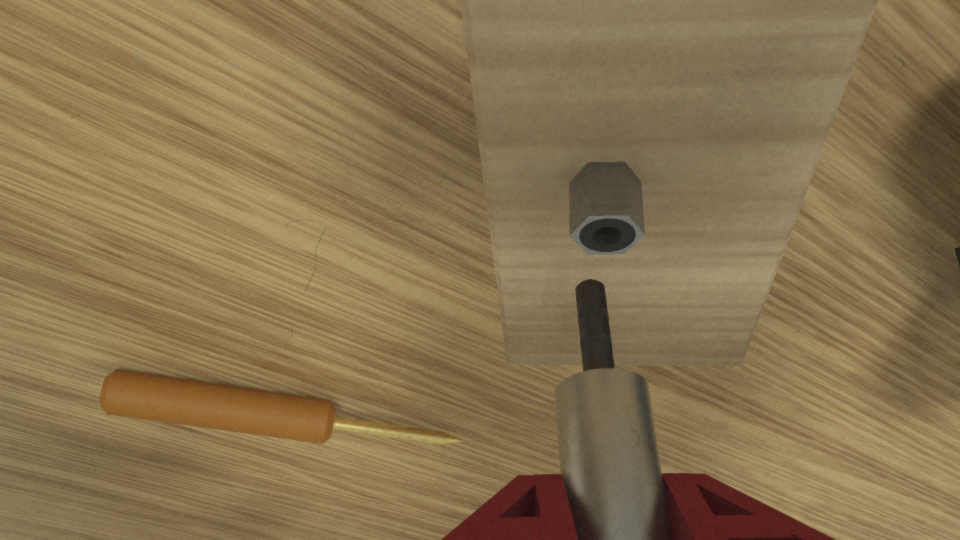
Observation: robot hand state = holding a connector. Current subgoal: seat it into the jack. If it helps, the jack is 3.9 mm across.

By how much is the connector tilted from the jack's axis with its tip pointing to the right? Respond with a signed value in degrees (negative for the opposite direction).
-4
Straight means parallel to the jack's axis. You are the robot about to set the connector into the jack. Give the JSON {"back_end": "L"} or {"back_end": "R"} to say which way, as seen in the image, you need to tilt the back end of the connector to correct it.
{"back_end": "L"}
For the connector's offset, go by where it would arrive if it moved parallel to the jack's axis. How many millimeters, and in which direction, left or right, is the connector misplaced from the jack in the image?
2.4 mm, left
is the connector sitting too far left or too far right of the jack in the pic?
too far left
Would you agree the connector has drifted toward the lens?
Yes
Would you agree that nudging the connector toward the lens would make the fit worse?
Yes
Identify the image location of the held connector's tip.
[589, 285]
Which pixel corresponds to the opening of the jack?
[607, 235]
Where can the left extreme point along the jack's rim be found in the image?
[592, 236]
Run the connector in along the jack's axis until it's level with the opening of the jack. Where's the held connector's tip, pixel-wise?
[587, 210]
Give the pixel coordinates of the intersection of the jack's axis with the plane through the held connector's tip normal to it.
[610, 308]
